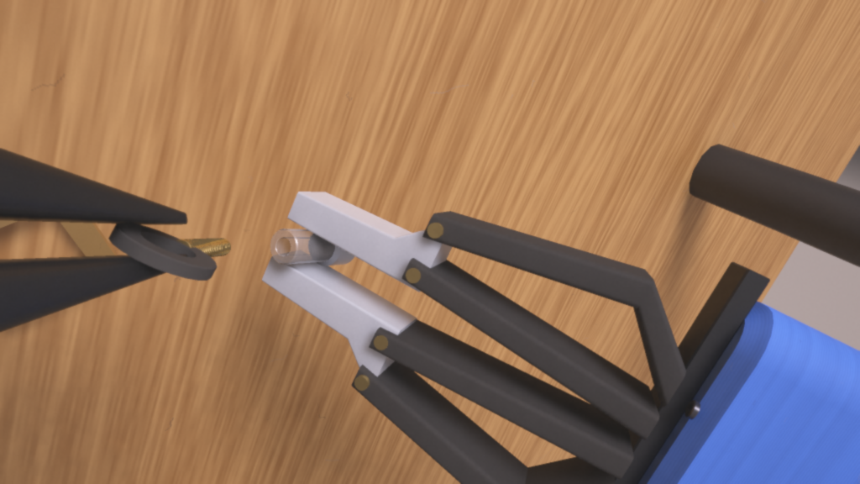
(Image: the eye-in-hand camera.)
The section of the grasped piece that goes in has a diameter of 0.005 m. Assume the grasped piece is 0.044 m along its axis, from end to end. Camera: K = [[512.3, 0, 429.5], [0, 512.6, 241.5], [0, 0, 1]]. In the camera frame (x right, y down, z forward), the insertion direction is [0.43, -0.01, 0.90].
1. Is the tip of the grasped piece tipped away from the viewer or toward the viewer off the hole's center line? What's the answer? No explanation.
away
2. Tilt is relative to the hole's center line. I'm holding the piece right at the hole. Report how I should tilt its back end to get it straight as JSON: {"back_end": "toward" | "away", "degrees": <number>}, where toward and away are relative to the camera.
{"back_end": "away", "degrees": 28}
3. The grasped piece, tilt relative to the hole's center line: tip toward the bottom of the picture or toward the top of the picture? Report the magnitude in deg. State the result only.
up, 1 degree
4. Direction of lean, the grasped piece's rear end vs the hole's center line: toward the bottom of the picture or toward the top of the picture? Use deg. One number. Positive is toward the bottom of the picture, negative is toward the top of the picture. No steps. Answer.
1
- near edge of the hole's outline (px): [290, 246]
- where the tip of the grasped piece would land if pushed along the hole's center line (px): [276, 245]
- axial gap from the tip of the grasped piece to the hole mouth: 21.5 mm
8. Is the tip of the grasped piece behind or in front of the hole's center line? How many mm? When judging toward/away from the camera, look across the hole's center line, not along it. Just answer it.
behind, 2.5 mm
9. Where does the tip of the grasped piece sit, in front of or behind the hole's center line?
behind
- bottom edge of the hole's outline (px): [283, 255]
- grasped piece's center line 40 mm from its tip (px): [150, 252]
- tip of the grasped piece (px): [222, 246]
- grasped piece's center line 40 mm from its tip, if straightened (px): [68, 250]
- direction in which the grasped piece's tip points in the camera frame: [-0.05, -0.02, 1.00]
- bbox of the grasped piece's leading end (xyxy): [213, 238, 231, 255]
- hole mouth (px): [283, 246]
